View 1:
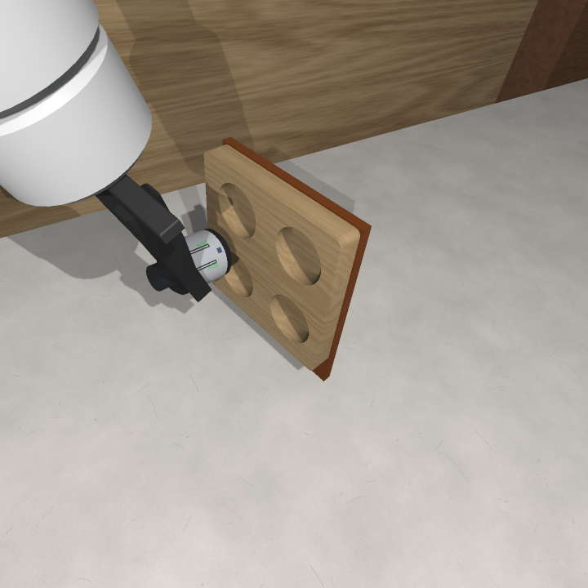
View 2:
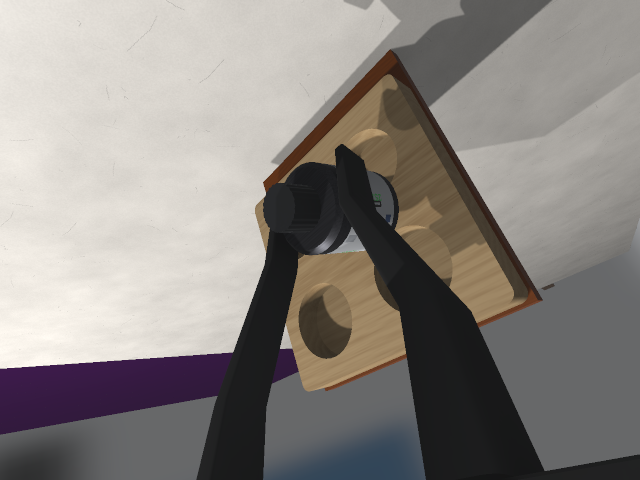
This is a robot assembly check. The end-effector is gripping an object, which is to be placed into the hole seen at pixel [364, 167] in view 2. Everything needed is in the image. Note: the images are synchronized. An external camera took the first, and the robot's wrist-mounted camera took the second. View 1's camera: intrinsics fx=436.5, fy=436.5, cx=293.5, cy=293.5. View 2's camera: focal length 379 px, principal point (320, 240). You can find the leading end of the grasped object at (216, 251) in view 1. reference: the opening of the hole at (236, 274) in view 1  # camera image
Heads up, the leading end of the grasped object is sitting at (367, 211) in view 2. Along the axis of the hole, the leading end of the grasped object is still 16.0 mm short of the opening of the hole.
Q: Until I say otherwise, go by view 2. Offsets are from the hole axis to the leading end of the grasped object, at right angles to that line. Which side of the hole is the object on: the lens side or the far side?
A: the lens side
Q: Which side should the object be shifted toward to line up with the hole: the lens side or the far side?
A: the far side
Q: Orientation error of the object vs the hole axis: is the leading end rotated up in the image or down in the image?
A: up
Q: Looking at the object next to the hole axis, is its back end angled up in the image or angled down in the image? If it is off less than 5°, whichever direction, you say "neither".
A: down
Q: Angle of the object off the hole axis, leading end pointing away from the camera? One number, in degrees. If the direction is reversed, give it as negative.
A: +3
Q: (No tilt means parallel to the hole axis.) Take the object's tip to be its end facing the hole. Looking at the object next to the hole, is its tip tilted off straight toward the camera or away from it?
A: Its tip is tilted off away from the camera.
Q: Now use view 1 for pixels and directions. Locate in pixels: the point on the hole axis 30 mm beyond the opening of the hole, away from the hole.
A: (202, 292)
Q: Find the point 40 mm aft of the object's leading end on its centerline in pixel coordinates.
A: (166, 273)
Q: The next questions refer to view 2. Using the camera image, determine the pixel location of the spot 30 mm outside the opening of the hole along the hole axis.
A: (321, 150)
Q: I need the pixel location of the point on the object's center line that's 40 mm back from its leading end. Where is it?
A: (298, 208)
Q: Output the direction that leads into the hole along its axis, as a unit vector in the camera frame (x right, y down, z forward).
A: [0.70, 0.10, 0.71]
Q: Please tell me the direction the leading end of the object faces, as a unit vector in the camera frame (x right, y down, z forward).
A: [0.69, -0.03, 0.72]
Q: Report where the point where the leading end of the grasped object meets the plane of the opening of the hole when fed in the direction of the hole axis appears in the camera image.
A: (388, 216)
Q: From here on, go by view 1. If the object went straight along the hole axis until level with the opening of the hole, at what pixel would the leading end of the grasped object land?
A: (235, 242)
